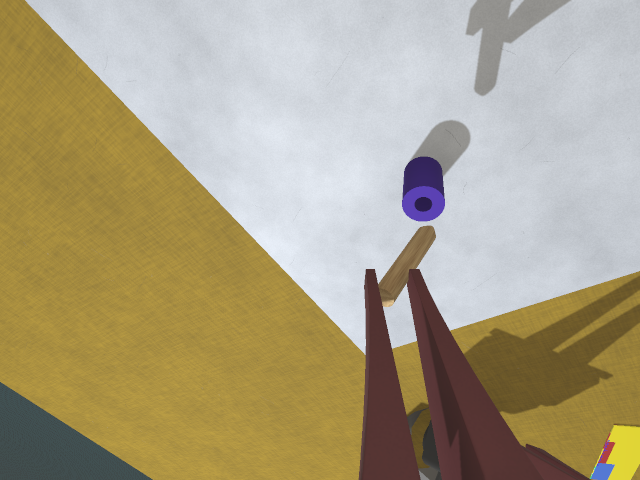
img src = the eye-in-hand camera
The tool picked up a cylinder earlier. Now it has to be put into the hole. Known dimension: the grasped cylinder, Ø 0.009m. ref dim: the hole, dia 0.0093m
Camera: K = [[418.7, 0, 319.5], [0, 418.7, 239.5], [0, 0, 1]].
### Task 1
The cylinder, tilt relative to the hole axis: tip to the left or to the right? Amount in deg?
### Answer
20° right
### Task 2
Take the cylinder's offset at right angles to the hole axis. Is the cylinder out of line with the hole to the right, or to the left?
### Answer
right
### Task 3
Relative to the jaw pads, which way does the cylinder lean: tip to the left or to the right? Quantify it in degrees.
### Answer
32° right
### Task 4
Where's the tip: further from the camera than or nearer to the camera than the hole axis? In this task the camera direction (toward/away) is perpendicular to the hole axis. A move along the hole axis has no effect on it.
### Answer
nearer
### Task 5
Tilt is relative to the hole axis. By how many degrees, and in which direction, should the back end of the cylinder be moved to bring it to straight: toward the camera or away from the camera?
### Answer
4°, away from the camera
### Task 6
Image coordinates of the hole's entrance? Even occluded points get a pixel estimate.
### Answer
[423, 204]
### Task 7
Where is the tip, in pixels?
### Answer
[430, 228]
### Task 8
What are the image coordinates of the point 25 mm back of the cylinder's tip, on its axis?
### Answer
[410, 257]
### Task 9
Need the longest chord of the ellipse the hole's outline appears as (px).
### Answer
18
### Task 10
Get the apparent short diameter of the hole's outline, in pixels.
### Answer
15
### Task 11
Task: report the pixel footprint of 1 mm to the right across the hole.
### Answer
1.9
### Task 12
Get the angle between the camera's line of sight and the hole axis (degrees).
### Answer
32
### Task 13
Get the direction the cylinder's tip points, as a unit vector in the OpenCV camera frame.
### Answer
[0.52, -0.51, 0.68]
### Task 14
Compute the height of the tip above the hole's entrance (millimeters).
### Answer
30.7
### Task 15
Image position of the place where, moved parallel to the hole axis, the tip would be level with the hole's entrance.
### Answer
[429, 194]
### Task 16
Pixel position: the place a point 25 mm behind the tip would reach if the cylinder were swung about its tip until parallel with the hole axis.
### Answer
[431, 263]
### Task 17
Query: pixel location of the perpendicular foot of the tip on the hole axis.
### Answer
[423, 238]
